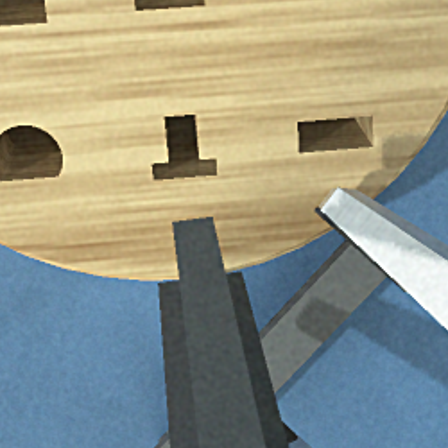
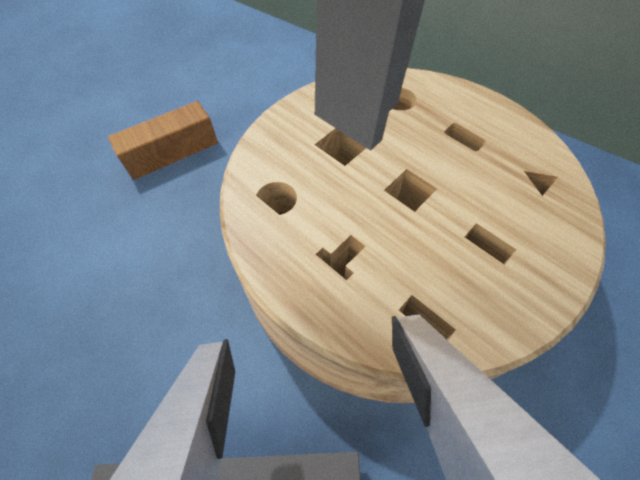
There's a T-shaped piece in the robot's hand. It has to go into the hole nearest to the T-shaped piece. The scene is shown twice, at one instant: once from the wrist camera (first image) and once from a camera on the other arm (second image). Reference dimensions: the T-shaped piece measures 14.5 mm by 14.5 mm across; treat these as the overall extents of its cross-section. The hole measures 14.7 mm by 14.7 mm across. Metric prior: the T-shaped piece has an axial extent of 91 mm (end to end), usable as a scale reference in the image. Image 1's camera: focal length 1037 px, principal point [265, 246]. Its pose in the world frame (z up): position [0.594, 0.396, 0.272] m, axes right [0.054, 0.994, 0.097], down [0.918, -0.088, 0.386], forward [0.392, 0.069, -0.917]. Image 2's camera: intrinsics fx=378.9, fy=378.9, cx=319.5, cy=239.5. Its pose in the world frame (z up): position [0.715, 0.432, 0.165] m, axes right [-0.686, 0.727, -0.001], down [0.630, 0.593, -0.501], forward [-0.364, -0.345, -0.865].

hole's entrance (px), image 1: [182, 147]
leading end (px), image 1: [197, 257]
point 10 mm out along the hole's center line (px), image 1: [183, 160]
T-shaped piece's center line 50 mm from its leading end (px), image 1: [223, 407]
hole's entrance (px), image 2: [344, 253]
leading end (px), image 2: [363, 115]
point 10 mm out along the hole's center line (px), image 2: [346, 239]
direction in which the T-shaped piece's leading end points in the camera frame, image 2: [-0.03, 0.50, 0.87]
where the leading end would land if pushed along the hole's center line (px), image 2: [346, 255]
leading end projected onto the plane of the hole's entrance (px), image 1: [187, 148]
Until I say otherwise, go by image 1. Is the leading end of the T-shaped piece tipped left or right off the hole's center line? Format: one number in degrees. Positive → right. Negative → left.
-2
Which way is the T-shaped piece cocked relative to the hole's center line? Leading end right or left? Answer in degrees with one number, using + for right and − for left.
-2
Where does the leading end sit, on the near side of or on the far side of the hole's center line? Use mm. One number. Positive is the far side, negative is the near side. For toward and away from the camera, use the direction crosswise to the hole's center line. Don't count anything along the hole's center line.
0
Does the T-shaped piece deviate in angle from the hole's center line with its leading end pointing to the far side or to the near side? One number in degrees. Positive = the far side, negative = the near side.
1
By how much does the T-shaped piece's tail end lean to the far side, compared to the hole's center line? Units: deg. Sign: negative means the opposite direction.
-1
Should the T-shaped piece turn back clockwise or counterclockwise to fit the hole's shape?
clockwise
